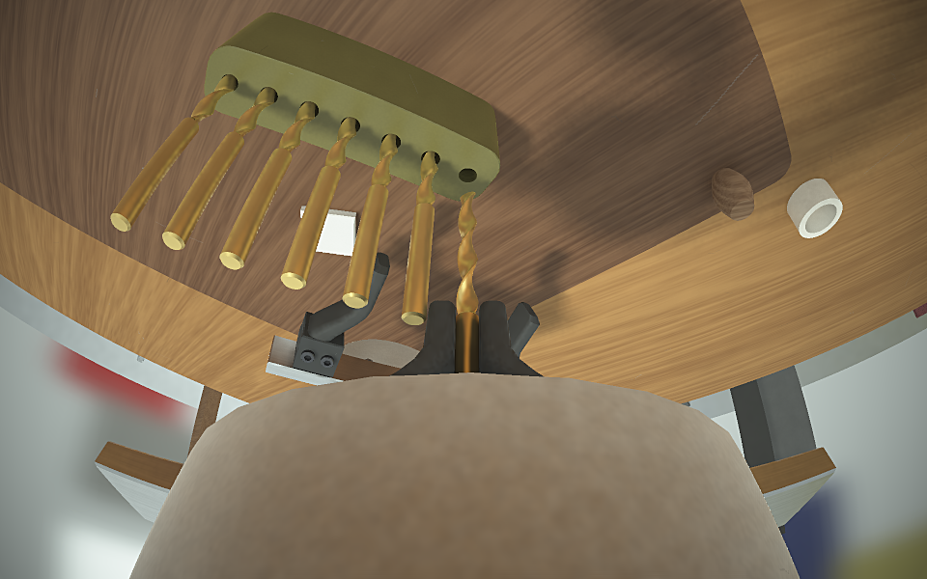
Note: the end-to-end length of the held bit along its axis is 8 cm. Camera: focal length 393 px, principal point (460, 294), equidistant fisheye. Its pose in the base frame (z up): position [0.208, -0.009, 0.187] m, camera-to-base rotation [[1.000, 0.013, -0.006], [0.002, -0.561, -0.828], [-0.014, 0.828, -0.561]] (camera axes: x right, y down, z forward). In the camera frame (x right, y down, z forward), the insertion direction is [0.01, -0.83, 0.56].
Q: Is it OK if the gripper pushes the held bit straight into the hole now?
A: Yes. It's lined up and straight, so push it straight in.
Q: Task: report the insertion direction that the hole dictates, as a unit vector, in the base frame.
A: [0.00, 0.00, -1.00]
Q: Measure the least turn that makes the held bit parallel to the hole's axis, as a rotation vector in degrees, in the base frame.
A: [0, 0, 0]
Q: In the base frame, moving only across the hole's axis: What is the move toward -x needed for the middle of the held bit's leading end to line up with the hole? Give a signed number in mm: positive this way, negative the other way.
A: 0.0
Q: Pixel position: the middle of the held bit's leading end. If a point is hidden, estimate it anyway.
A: (467, 196)
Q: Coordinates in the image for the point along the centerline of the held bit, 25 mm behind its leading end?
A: (467, 256)
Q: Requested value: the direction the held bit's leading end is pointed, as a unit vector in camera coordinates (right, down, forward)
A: [0.01, -0.83, 0.56]
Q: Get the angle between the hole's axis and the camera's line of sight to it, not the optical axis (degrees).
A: 38
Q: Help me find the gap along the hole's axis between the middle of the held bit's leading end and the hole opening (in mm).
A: 10.3
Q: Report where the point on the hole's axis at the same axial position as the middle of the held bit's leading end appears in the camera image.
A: (467, 195)
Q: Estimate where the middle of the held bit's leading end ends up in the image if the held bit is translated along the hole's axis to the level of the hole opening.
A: (467, 175)
